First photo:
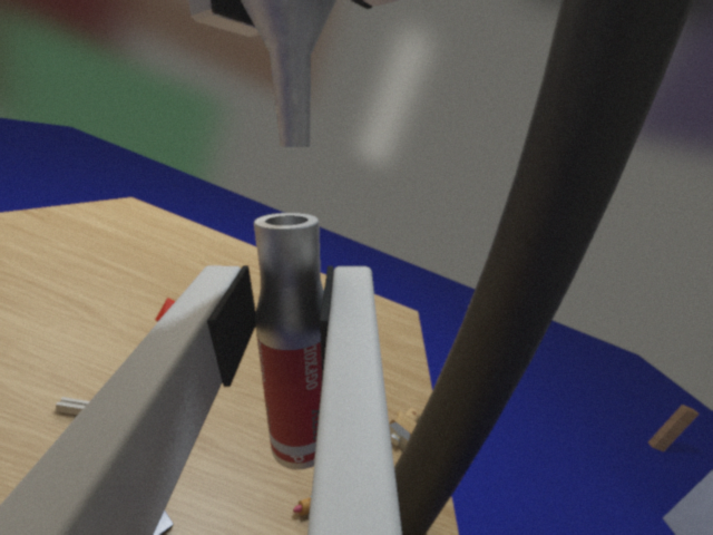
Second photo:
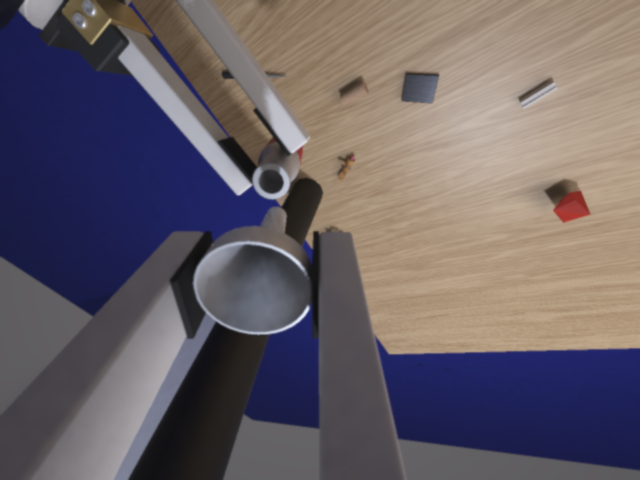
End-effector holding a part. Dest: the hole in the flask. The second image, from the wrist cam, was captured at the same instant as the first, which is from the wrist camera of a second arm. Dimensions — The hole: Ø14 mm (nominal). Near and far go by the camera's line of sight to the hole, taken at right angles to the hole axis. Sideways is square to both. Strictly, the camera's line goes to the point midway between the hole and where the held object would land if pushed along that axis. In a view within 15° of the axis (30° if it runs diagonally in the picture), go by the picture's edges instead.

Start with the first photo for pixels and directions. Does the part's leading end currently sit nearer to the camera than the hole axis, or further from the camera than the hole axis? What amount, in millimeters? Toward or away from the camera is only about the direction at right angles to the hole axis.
Further, 10.8 mm
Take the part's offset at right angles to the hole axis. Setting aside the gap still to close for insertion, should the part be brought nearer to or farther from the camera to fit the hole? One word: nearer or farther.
nearer
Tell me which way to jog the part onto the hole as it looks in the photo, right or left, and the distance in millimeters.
Left, 4.2 millimeters
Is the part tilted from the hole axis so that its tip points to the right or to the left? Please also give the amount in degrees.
0 deg
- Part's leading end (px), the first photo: [295, 146]
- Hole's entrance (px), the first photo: [286, 220]
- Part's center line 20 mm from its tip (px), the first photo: [291, 77]
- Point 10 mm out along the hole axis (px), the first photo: [284, 188]
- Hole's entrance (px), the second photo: [271, 181]
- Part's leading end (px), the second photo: [276, 215]
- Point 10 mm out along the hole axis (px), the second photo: [268, 187]
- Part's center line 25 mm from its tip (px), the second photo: [269, 240]
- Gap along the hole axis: 22.1 mm
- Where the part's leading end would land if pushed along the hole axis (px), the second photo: [281, 199]
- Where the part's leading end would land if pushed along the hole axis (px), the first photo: [299, 212]
